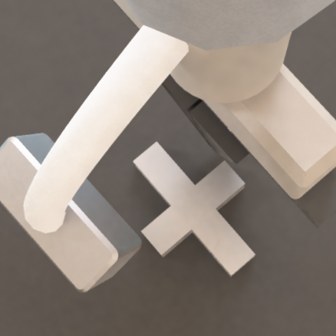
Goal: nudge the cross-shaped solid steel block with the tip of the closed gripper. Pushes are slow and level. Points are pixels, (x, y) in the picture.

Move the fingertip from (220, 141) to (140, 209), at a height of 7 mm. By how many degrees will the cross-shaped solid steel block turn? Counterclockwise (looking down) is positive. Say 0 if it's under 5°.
46
